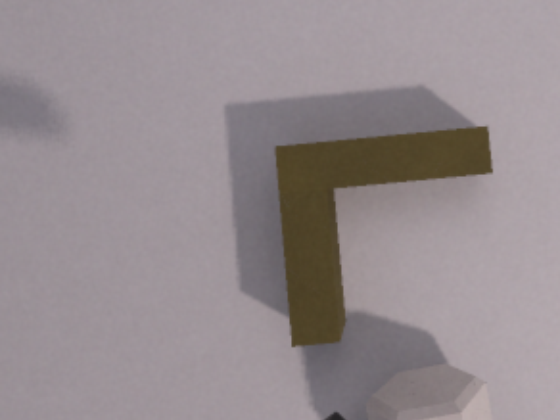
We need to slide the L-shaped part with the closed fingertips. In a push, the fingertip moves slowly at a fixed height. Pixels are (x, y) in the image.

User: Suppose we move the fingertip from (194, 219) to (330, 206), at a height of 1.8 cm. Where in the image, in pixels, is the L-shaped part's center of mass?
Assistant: (355, 200)

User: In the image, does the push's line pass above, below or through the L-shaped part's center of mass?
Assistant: Through it

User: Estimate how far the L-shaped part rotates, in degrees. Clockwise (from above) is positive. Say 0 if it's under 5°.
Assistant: 0
